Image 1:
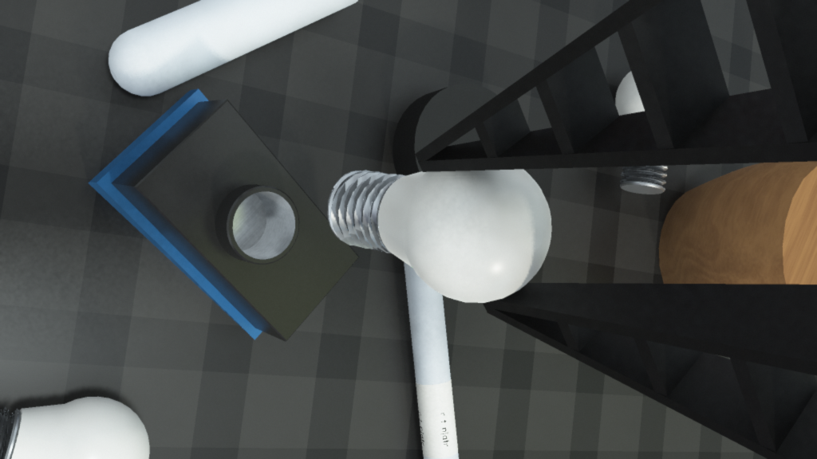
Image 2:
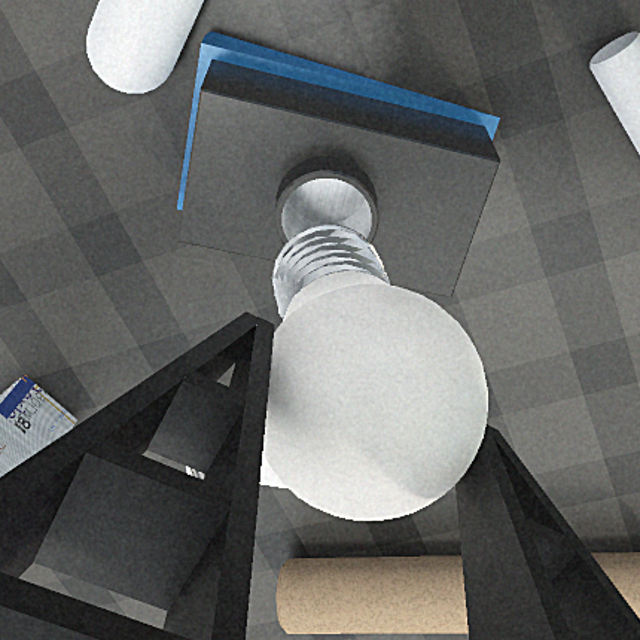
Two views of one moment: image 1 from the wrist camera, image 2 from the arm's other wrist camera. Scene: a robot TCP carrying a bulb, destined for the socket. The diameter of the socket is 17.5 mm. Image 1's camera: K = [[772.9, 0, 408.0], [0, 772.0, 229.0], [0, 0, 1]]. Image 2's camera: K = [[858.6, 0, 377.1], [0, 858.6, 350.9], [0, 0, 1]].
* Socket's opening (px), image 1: (264, 225)
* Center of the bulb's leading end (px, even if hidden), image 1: (354, 207)
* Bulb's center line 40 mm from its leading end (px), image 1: (495, 231)
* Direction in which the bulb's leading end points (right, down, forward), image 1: [-0.70, -0.13, 0.70]
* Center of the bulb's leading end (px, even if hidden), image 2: (326, 272)
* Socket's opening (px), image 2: (326, 220)
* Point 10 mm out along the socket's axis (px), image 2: (327, 244)
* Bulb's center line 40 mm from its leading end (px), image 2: (378, 424)
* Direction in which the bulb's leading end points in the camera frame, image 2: [-0.20, -0.52, 0.83]
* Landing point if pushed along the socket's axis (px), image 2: (325, 180)
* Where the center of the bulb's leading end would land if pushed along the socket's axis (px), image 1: (280, 197)

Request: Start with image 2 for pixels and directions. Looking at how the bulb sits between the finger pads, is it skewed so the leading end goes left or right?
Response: Left

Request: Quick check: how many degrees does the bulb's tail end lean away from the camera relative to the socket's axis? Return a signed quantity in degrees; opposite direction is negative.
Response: -2

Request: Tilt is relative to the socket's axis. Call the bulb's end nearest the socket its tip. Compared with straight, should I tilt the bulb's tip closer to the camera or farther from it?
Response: Closer to the camera.

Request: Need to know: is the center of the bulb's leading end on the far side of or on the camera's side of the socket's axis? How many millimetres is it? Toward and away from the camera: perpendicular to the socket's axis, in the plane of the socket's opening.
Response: Camera's side, 8 mm

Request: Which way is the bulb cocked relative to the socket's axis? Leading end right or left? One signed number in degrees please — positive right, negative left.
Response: -9

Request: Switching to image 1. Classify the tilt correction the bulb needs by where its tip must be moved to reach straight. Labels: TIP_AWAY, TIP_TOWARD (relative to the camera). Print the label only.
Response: TIP_AWAY
